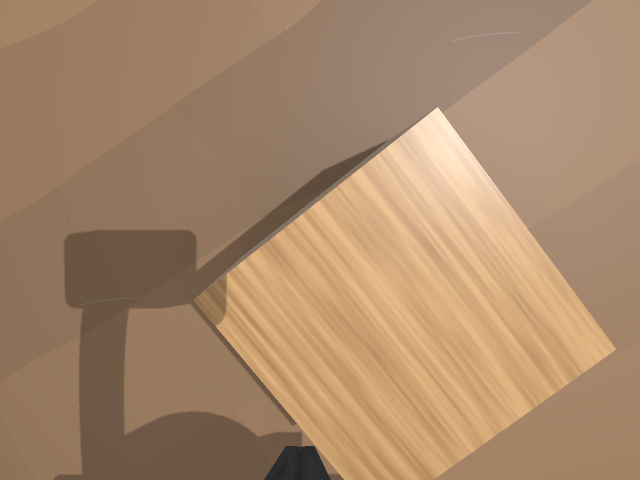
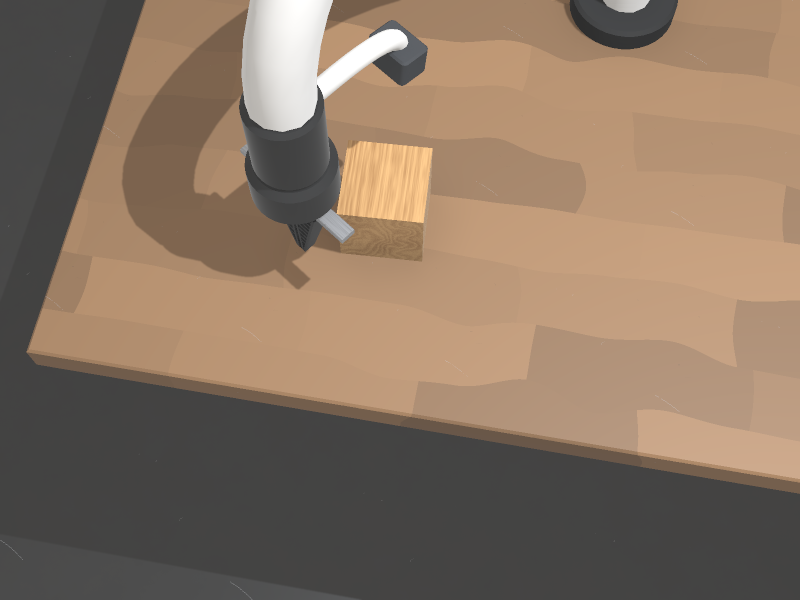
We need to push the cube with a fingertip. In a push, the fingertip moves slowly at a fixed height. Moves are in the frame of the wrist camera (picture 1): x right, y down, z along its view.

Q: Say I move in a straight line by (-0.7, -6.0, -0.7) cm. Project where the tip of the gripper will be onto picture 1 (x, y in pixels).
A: (278, 283)

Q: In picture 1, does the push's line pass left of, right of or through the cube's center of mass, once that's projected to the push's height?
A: Left of it

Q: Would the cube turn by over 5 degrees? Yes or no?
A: Yes

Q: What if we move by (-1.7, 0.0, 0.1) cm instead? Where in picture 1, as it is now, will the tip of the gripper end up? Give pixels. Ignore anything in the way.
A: (251, 457)
